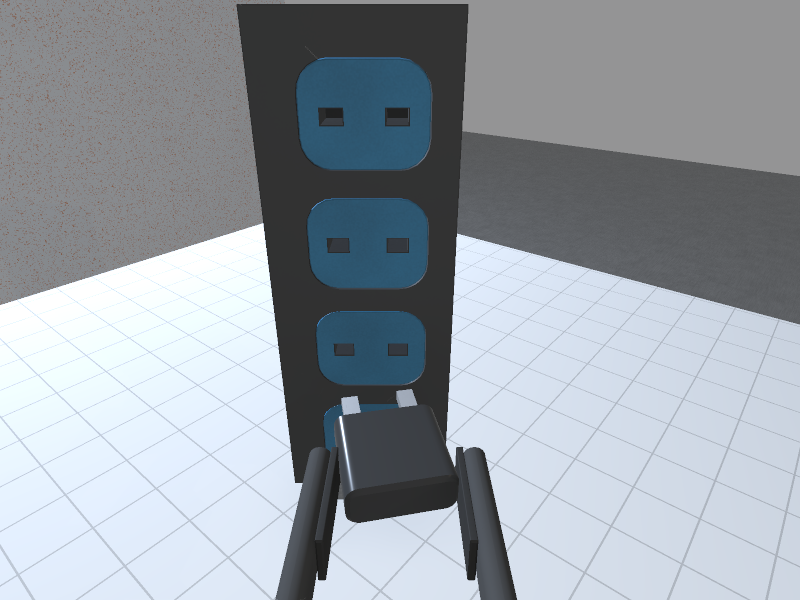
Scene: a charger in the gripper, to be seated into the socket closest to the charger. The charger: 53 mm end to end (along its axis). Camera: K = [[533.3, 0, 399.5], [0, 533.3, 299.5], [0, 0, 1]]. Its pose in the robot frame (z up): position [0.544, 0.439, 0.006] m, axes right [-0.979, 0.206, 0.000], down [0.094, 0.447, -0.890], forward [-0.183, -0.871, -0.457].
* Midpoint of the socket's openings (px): (371, 349)
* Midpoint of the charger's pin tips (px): (376, 396)
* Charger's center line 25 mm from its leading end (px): (388, 440)
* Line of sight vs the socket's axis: 33°
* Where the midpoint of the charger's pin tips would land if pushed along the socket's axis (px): (378, 377)
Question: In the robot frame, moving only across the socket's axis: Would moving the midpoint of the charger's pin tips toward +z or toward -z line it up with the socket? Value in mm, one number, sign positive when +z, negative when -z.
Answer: 14
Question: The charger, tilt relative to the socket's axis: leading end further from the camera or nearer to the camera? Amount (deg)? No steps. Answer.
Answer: Nearer, 1°
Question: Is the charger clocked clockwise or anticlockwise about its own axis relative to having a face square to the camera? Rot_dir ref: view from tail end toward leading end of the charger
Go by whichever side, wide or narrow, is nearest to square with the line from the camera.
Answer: Clockwise
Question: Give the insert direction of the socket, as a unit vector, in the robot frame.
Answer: [-0.21, -0.98, 0.00]
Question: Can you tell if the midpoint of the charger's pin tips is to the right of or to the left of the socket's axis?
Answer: Right
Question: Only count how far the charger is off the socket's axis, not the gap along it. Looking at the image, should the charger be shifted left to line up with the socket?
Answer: Yes
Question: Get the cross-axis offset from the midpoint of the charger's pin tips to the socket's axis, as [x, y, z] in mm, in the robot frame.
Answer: [2.5, -0.5, 13.7]
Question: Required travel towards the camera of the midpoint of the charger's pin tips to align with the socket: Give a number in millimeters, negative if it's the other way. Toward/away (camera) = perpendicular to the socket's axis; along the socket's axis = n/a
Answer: 13
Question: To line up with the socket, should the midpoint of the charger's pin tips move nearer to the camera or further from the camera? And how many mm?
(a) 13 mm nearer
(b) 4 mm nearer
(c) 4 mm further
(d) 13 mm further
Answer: a
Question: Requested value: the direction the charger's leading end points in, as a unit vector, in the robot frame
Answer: [-0.01, -1.00, 0.03]
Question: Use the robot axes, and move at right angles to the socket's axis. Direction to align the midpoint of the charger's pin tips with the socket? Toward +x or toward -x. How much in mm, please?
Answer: +x, 3 mm
